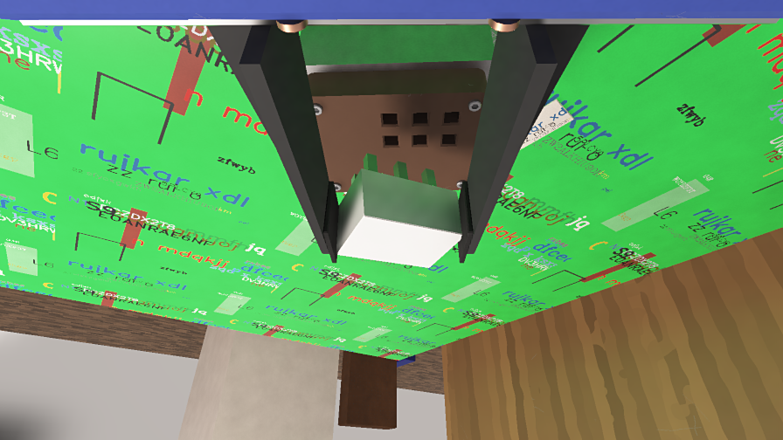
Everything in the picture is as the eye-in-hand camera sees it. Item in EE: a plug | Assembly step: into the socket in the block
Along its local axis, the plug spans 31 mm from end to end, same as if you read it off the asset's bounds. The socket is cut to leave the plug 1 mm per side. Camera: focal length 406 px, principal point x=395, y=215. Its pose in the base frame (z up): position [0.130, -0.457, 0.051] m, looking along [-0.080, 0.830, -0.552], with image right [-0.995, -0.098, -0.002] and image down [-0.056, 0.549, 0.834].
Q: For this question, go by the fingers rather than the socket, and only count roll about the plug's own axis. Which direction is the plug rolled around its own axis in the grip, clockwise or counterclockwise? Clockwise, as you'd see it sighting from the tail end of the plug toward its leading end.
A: Clockwise
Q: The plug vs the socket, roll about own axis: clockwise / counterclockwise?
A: Clockwise
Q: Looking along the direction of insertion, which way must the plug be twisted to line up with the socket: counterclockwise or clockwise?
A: counterclockwise
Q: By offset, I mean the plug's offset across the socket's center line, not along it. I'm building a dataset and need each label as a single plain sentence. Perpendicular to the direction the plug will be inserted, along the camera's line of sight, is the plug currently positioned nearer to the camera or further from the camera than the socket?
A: It is positioned further from the camera.
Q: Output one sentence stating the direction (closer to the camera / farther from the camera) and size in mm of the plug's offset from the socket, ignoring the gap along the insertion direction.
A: The plug is 2.7 mm farther from the camera.
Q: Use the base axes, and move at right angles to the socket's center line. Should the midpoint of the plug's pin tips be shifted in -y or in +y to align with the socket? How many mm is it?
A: -y, 4.2 mm
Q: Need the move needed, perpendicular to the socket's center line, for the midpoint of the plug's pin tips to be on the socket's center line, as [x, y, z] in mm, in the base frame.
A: [-10.8, -4.2, 0.0]
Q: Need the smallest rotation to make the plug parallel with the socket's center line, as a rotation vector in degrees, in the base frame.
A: [-1, 5, 0]
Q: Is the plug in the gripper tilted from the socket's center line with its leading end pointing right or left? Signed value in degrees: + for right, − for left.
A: -6
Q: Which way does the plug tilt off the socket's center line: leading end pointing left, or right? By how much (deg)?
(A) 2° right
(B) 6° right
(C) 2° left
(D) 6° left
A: D
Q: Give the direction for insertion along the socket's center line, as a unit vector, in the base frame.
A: [0.00, 0.00, -1.00]
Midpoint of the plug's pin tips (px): x=392, y=174
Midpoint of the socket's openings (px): x=420, y=130
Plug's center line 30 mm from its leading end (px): x=400, y=242
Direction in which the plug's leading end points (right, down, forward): [-0.09, -0.82, 0.56]
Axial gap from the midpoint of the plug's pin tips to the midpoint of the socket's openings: 20.4 mm
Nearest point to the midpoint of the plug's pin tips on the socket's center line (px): x=422, y=169
